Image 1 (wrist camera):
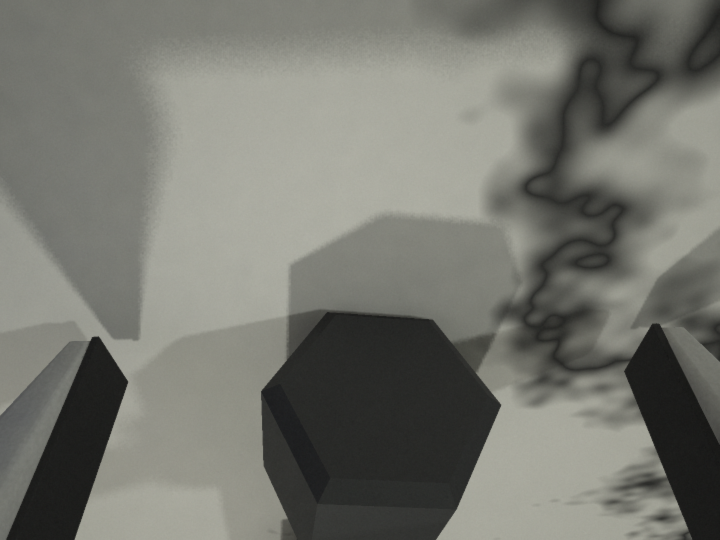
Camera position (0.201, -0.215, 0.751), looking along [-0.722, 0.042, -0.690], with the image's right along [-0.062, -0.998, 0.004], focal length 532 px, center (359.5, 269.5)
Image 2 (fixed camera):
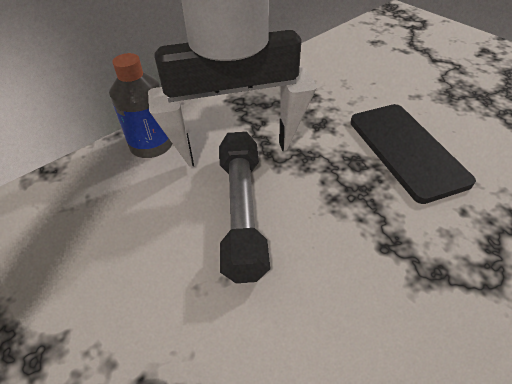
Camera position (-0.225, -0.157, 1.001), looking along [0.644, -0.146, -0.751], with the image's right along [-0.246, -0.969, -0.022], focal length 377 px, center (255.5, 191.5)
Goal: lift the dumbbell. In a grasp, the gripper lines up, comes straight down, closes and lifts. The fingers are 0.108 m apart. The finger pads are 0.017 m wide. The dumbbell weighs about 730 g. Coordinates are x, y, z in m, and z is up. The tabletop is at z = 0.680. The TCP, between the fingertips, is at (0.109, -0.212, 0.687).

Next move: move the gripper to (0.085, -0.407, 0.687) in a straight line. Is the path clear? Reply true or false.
false
